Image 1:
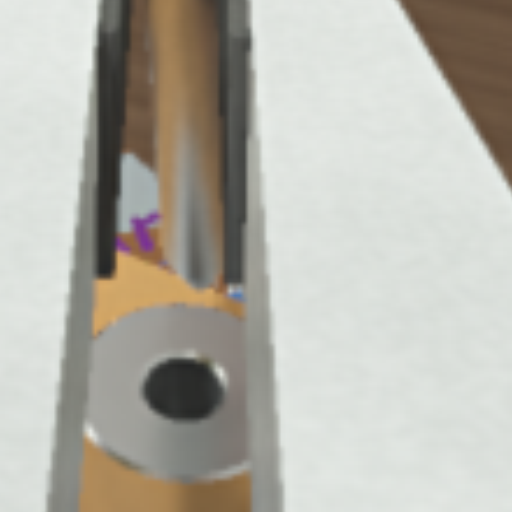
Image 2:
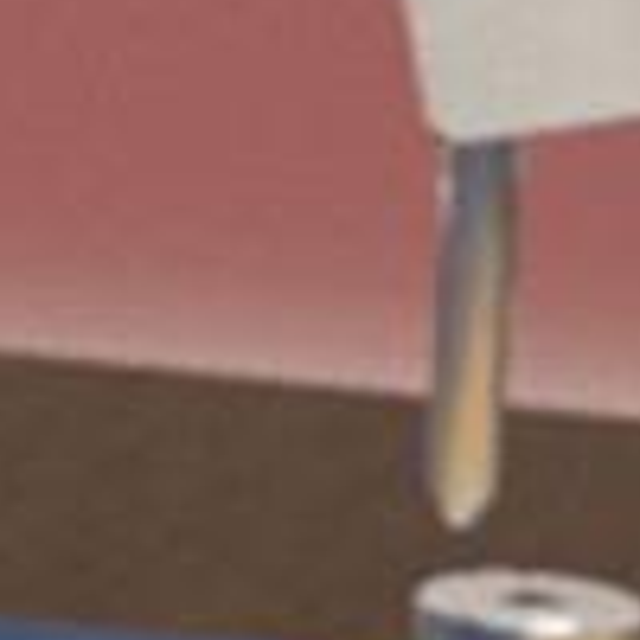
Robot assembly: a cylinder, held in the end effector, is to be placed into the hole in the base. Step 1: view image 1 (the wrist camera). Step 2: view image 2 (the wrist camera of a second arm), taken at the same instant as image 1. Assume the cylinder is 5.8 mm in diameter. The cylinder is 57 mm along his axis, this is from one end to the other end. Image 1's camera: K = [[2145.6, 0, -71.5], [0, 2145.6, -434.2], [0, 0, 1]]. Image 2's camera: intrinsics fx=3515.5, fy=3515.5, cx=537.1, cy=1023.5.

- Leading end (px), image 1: [199, 280]
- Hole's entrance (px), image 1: [183, 385]
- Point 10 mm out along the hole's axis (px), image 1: [182, 296]
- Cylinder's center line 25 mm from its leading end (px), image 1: [185, 43]
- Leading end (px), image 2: [459, 522]
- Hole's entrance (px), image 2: [533, 598]
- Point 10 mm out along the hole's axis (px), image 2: [543, 472]
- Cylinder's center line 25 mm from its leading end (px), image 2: [480, 199]
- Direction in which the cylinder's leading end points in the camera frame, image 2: [-0.07, 0.93, 0.37]
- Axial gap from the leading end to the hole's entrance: 5.2 mm
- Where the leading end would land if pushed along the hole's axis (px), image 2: [454, 587]
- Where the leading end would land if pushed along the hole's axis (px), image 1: [199, 325]
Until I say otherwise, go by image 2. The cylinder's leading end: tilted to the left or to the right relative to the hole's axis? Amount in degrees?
0°
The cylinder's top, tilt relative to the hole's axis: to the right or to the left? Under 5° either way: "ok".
ok
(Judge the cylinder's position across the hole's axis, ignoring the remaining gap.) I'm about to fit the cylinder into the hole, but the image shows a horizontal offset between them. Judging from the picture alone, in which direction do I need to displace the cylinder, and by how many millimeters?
Right, 6.3 mm.
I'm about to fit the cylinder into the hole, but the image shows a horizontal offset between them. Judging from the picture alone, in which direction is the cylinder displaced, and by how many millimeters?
Left, 6.3 mm.
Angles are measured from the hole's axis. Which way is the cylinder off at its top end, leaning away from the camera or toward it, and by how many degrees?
Toward the camera, 2°
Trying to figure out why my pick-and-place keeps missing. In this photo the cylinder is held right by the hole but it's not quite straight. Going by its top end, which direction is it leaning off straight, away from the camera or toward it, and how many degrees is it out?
Toward the camera, 2°
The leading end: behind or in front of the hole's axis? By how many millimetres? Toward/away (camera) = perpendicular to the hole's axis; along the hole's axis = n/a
Behind, 1.7 mm
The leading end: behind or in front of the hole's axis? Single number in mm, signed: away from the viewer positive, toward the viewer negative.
1.7
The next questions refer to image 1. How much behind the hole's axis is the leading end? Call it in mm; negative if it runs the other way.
6.3
